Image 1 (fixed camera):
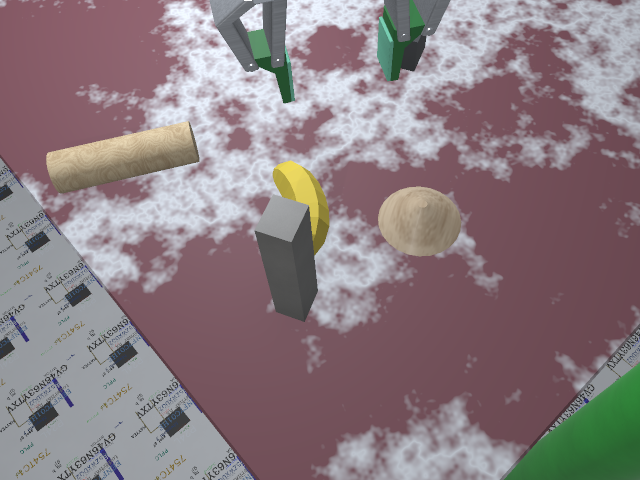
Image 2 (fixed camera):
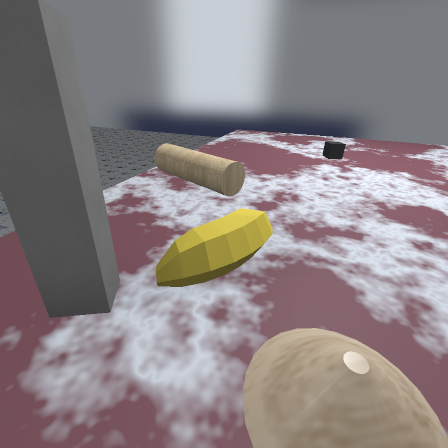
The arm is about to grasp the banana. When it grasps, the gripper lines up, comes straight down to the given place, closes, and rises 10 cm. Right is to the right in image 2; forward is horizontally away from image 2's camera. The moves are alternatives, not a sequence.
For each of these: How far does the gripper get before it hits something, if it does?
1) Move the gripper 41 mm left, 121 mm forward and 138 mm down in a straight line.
All the way
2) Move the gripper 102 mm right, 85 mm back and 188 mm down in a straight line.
About 190 mm
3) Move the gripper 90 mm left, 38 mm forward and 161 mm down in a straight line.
About 144 mm
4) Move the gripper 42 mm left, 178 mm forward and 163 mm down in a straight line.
About 215 mm
